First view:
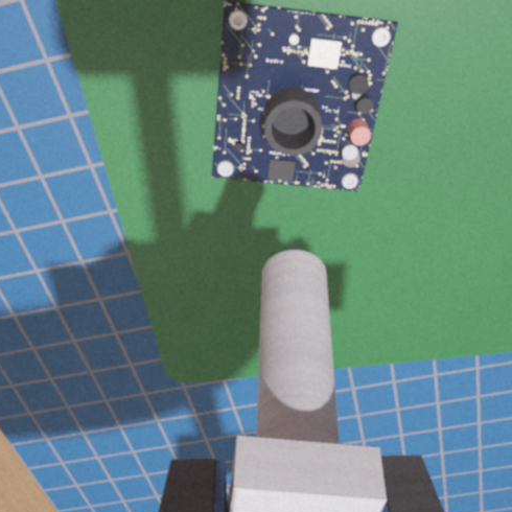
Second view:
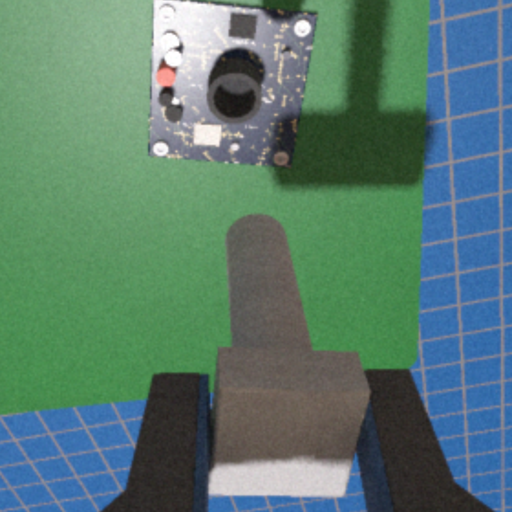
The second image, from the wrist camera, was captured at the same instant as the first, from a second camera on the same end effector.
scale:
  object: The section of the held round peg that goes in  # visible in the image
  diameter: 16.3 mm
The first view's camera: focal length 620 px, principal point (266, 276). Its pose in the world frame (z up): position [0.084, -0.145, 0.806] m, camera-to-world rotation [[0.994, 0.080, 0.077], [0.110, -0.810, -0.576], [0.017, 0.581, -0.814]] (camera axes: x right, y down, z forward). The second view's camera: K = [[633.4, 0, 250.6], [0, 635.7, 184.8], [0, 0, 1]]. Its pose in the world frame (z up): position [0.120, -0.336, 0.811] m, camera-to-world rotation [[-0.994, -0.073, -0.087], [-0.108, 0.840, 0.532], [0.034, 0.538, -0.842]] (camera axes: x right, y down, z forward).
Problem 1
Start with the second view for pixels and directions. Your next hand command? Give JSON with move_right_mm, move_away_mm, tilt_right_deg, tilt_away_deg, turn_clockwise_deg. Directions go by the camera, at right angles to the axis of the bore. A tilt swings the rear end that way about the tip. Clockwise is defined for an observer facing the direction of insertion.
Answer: {"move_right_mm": -4.5, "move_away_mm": 1.3, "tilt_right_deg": -2, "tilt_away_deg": 6, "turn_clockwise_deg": 0}
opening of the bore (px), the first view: (293, 128)
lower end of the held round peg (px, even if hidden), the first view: (294, 270)
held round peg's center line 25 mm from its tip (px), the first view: (295, 343)
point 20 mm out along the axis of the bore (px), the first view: (296, 151)
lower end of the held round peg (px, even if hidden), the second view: (255, 237)
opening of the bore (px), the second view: (234, 99)
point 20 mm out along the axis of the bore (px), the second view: (235, 122)
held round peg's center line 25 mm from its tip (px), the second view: (263, 292)
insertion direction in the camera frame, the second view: [-0.03, -0.54, 0.84]
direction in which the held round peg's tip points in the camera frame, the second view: [-0.07, -0.44, 0.89]
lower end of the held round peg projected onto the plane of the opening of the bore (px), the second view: (246, 95)
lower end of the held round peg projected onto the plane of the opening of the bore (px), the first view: (281, 132)

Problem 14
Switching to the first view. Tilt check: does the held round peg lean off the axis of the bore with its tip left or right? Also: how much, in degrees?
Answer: 2.9° right

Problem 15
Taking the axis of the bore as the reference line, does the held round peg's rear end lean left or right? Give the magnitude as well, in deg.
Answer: 2.9° left
